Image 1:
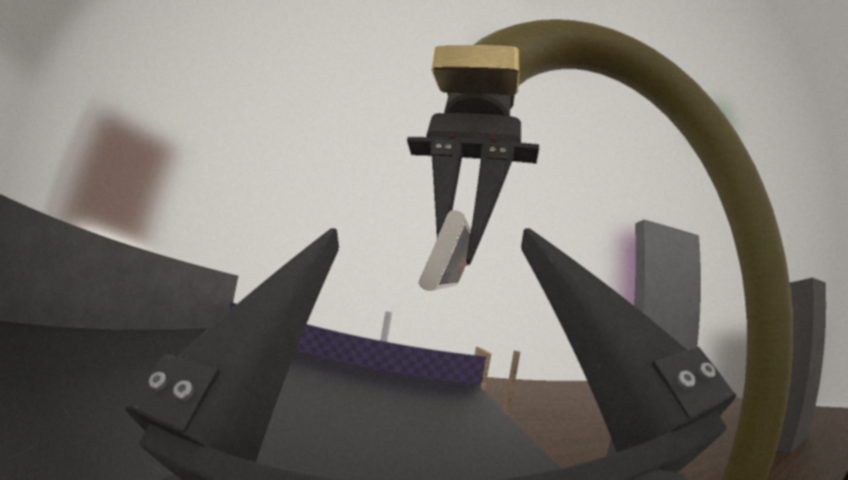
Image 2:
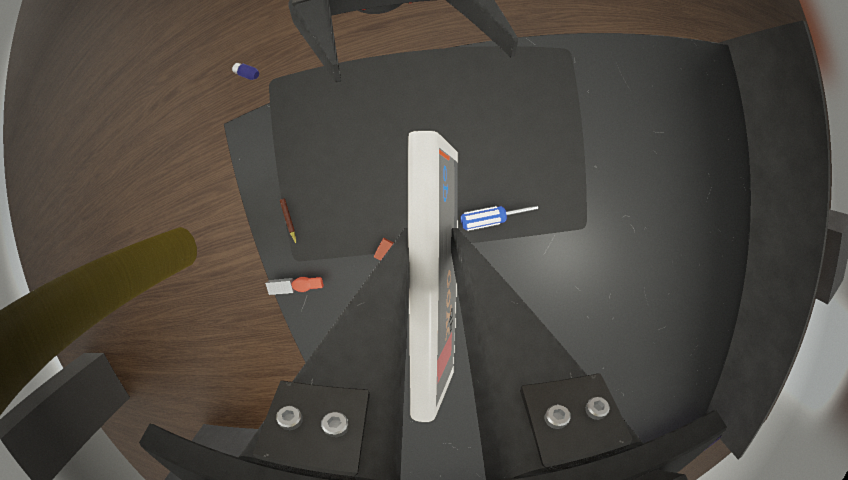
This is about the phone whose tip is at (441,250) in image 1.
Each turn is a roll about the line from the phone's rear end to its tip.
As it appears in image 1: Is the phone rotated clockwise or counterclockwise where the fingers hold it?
Clockwise

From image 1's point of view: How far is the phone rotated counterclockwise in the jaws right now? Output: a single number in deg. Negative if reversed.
-17

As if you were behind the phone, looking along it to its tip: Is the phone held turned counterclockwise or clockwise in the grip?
Counterclockwise

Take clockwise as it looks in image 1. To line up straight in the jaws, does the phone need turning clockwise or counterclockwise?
Counterclockwise
